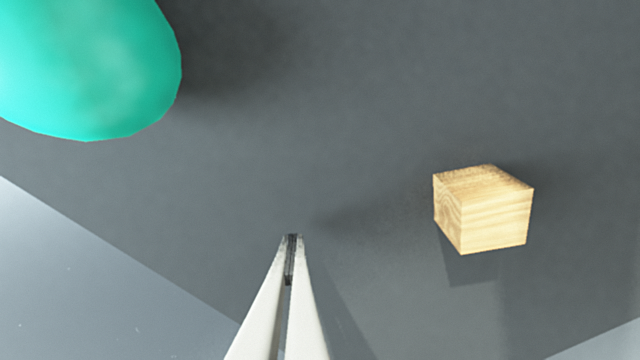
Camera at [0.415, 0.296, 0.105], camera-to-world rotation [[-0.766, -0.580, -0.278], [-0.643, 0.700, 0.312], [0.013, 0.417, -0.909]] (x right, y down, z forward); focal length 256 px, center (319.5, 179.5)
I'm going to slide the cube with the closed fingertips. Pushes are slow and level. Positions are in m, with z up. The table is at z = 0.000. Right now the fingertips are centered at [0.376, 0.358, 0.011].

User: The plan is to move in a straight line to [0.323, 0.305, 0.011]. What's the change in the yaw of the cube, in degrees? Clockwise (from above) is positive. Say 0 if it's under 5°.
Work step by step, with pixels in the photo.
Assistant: The push goes from [293, 238] to [462, 225].
In the photo, it goes mostly right.
The center of mass is at [476, 206].
The push's line passes below the center of mass.
Pushing right, below the center of mass, turns it counterclockwise.
Answer: -33

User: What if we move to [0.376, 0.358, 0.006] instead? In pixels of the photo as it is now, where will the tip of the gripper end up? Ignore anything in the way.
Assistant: [294, 231]

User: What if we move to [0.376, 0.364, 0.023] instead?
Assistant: [283, 266]

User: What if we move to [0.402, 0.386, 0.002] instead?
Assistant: [218, 235]

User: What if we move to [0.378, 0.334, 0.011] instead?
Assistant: [326, 199]

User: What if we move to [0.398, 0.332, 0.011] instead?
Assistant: [290, 168]
